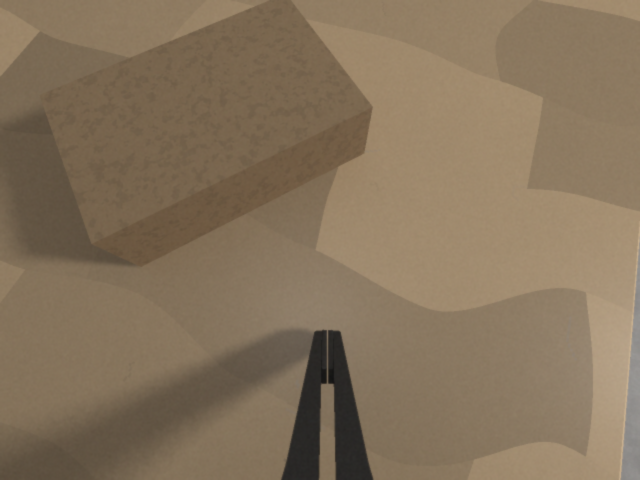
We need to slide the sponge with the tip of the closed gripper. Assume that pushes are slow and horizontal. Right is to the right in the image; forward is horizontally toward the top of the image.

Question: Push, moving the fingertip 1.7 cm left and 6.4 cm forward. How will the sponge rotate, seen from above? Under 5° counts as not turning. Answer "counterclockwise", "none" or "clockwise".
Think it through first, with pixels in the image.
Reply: The push goes from (327, 337) to (281, 158).
In the image, it goes mostly up.
The center of mass is at (215, 126). Projected to the push's height, it's at (222, 141).
The push's line passes right of the center of mass.
Pushing up, right of the center of mass, turns it counterclockwise.
Answer: counterclockwise
